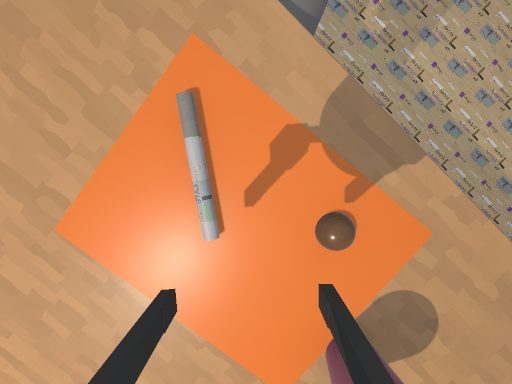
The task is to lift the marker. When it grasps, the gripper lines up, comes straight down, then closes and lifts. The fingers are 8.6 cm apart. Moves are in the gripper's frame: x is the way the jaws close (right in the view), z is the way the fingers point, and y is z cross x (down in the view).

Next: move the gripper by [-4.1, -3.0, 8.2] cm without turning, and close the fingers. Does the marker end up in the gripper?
No

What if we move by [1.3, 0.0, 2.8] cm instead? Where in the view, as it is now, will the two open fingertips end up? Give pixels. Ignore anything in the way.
[208, 275] and [325, 271]
